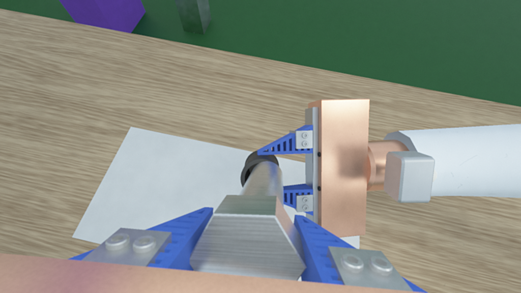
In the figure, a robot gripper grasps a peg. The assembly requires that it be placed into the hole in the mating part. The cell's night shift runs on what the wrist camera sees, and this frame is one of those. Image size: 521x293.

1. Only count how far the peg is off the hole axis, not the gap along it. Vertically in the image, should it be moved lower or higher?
Lower
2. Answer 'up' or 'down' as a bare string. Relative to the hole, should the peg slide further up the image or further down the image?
down
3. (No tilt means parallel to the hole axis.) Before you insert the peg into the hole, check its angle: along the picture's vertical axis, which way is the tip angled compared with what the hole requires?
Up
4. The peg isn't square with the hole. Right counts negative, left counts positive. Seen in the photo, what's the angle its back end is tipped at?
4°
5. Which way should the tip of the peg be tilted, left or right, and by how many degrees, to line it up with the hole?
Left, 4 degrees
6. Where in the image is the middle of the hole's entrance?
(260, 179)
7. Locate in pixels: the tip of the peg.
(267, 176)
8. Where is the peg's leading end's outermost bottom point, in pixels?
(267, 188)
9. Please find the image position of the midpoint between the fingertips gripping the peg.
(253, 216)
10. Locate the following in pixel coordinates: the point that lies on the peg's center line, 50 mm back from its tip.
(261, 197)
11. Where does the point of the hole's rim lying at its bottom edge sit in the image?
(260, 194)
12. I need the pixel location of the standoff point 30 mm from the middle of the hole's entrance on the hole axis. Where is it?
(260, 188)
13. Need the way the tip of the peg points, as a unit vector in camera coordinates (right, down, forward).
[0.11, -0.16, 0.98]
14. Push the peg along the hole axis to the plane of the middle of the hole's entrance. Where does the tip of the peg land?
(267, 174)
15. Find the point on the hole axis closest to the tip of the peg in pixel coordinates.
(260, 180)
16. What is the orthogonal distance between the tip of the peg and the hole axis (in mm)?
6.9 mm
